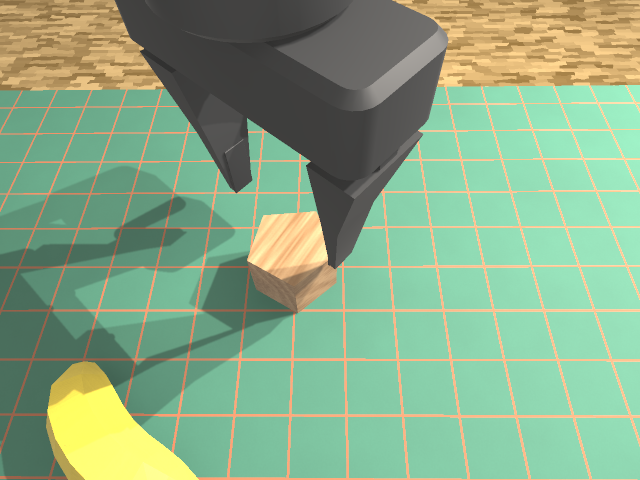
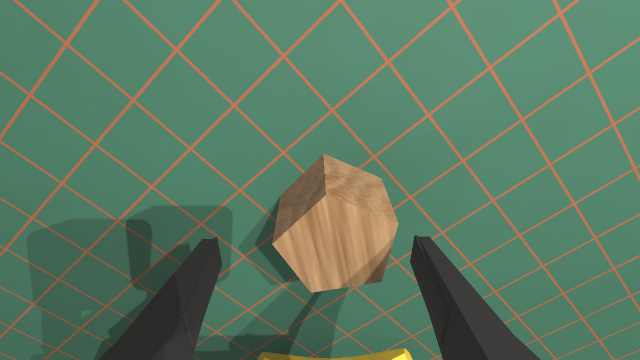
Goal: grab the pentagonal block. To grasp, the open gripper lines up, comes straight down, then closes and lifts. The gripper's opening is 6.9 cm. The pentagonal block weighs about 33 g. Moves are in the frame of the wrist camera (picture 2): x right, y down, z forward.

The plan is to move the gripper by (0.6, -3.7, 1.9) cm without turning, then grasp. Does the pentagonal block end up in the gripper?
No

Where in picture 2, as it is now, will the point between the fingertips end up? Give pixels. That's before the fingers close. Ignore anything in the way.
(330, 152)
